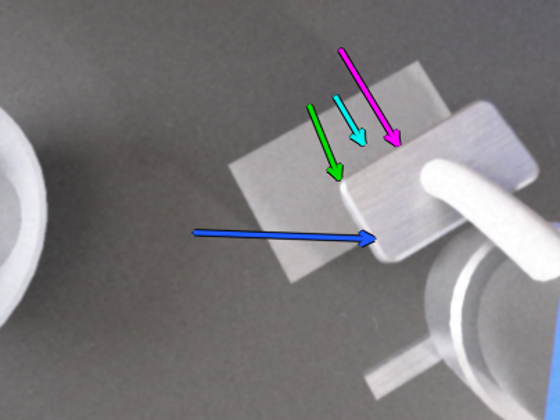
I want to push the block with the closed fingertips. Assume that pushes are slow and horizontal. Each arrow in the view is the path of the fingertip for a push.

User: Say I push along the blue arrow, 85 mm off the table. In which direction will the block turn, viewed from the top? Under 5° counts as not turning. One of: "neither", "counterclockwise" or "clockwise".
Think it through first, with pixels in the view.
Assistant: The push goes from [195, 232] to [372, 238].
In the view, it goes mostly right.
The center of mass is at [347, 175]. Projected to the push's height, it's at [355, 168].
The push's line passes below the center of mass.
Pushing right, below the center of mass, turns it counterclockwise.
Answer: counterclockwise
